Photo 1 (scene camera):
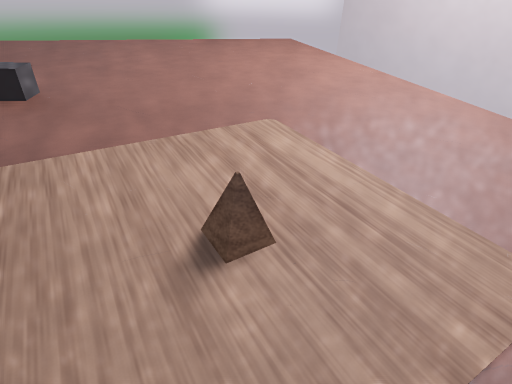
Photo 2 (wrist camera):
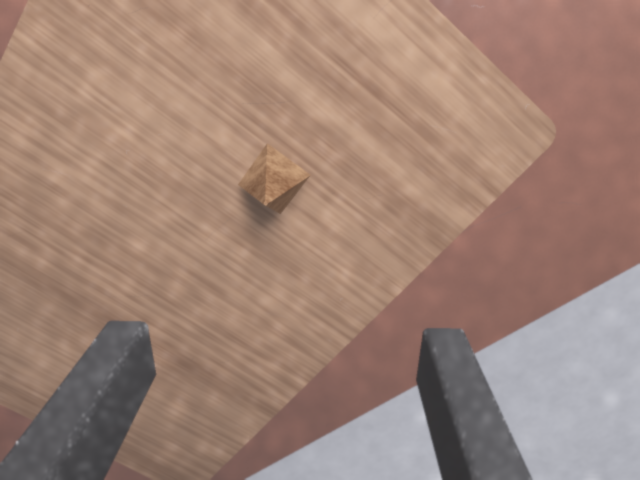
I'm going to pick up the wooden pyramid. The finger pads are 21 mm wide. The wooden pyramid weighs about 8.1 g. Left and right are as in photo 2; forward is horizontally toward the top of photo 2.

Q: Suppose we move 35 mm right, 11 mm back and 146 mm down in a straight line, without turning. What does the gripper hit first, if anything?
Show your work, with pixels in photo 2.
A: Path of the gripper's tip: (285, 352) to (363, 212)
Height above the table: 144 mm to -2 mm
After 121 mm, a finger hits the wooden pyramid at (271, 208).
Answer: The wooden pyramid
